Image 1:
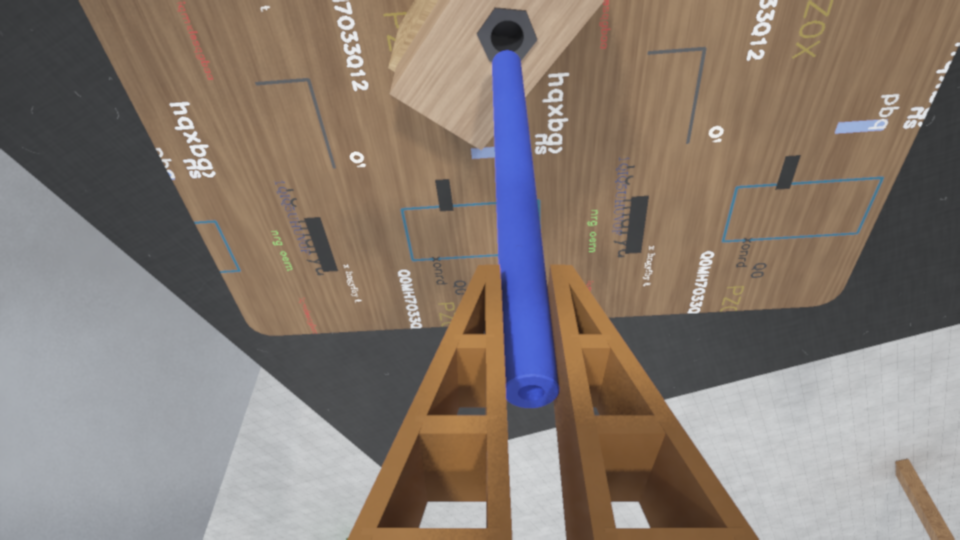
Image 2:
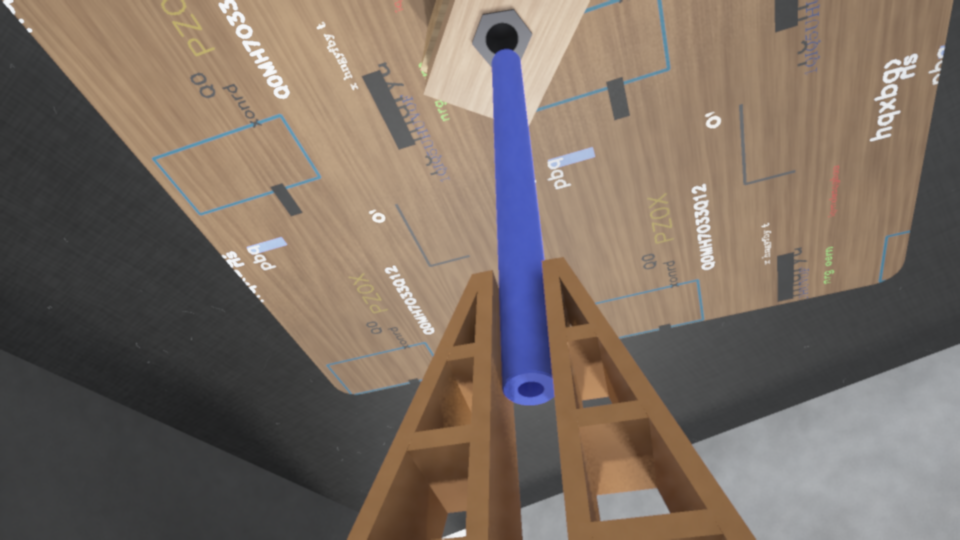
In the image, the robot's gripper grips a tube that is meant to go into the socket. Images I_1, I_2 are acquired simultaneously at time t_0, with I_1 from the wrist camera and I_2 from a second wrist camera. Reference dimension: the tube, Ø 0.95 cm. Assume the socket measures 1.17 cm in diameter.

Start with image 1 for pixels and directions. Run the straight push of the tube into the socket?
Not yet. Shift the tube 1 mm to the right. Then push it straight in.
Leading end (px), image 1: (506, 65)
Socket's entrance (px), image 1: (507, 37)
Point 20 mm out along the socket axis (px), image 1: (509, 61)
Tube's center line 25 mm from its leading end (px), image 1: (509, 101)
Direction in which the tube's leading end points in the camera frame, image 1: [0.00, -0.68, 0.73]
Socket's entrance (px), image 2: (502, 39)
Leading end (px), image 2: (506, 63)
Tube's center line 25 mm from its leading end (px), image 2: (508, 100)
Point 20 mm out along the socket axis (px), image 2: (503, 63)
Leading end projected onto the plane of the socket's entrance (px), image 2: (504, 37)
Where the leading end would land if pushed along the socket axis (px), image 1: (504, 38)
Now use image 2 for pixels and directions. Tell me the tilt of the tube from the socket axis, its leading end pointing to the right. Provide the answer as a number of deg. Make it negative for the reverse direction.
0
